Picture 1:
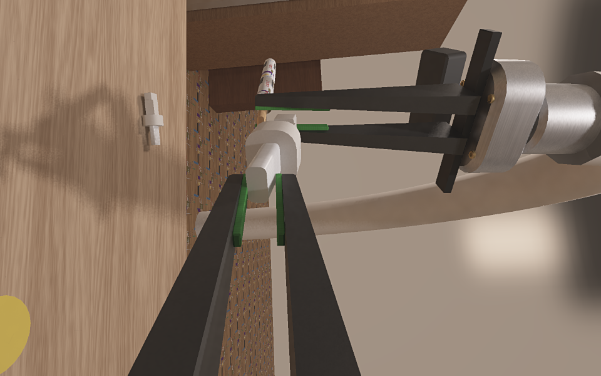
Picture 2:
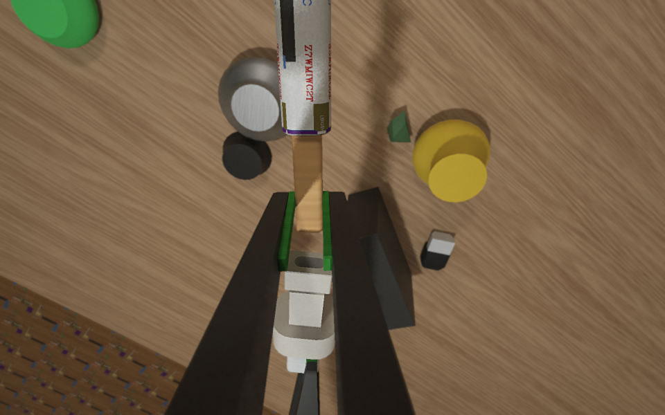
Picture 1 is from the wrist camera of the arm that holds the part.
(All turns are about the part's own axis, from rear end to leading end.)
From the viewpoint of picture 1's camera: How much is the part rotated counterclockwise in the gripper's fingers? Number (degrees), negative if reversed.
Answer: 3

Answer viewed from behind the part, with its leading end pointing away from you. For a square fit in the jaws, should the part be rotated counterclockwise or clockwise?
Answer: Clockwise

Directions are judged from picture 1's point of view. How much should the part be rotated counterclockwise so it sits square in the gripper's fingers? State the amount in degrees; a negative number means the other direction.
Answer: -3

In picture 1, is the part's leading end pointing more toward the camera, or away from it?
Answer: Away

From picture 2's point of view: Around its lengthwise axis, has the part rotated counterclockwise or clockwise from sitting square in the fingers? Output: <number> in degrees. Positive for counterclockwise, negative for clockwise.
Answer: -3
